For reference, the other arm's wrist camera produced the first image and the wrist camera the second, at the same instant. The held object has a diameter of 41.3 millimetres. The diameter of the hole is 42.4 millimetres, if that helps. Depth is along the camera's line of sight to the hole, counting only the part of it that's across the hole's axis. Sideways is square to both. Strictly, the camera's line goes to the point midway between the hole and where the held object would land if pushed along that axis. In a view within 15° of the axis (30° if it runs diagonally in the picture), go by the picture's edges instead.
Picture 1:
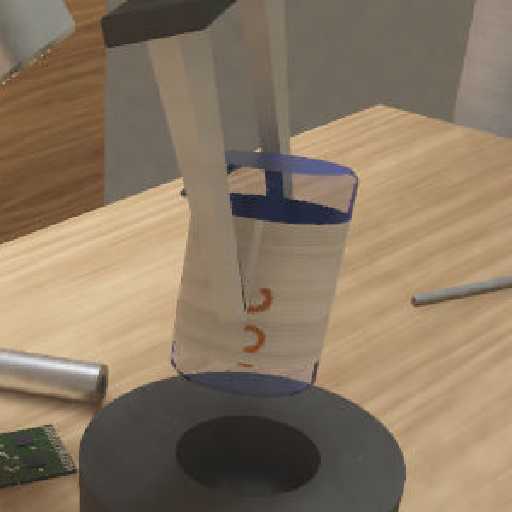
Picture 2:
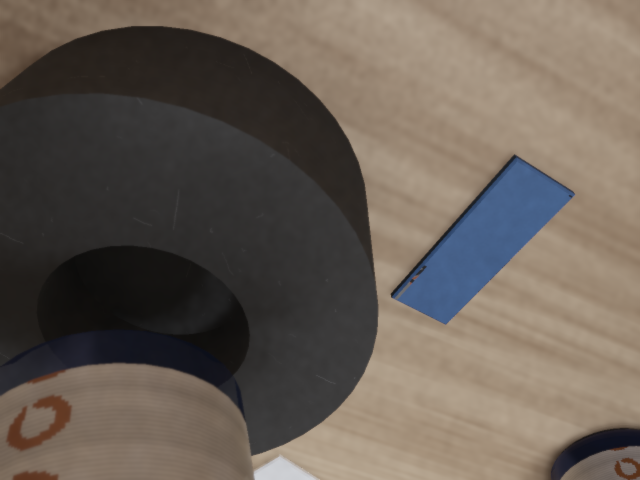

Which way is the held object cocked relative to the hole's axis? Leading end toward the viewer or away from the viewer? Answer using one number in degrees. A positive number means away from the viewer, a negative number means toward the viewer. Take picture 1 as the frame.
-13

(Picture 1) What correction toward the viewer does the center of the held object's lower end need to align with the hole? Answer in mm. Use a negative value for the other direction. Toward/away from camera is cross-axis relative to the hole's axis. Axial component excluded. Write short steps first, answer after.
Picture 1: leading end at (240, 374), hole at (247, 454)
Picture 2: leading end at (115, 413), hole at (145, 330)
Let g be the gap along the axis, d the offset away from picture 1's camera, and s the offset to the right in picture 1
s ≈ -4.4 mm
In picture 1 it looks 22.2 mm out along the axis: 0.83 g + 0.56 d = 22.2
In picture 2 it looks 14.0 mm out along the axis: 0.72 g - 0.4 d + 0.57 s = 14.0
Solving: g = 24.7 mm, d = 3.1 mm
=> 3.1

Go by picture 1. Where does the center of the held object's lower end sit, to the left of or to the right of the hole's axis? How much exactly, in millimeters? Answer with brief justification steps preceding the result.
Leading end at (240, 374), hole at (247, 454)
Gap along the axis ≈ 24.8 mm
Pushed straight in, it lands at (233, 446)
Its miss has a component of 14.9 px to the left
Scale that way ≈ 3.42 px/mm
Offset = 14.9 / 3.42 = 4.4 mm
=> 4.4 mm left

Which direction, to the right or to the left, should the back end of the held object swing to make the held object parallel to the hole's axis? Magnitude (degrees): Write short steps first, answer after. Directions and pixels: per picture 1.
Leading end at (240, 374)
50 mm back along its center line: (274, 191)
If it were straight, that would be at (258, 202)
The difference has a component of 14.8 px to the right
At about 3.95 px/mm, that's 14.8 / 3.95 = 3.7 mm
Its back end leans asin(3.7 / 50) = 4° that way, so its leading end points to the left
=> 4° left
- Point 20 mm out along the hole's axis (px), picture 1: (254, 395)
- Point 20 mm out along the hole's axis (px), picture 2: (116, 410)
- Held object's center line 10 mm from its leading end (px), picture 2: (111, 467)
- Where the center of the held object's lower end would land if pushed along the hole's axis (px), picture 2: (151, 312)
